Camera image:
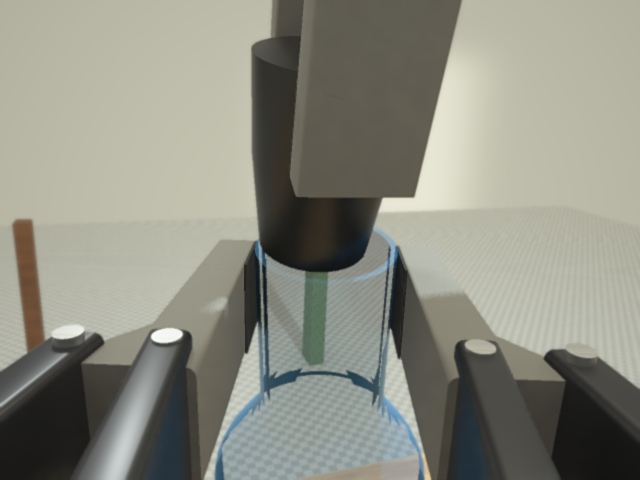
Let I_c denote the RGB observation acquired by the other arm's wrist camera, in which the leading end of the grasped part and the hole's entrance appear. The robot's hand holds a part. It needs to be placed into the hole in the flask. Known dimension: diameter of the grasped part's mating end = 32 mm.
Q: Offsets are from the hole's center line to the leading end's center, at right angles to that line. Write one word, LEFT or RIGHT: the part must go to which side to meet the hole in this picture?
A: RIGHT
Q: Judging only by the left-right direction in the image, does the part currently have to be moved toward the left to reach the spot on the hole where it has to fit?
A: No
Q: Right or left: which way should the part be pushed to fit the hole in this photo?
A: It should be pushed to the right.
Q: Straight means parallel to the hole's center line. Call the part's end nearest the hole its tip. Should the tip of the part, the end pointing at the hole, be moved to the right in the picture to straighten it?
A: Yes
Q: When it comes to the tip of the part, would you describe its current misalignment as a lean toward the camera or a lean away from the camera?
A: Away
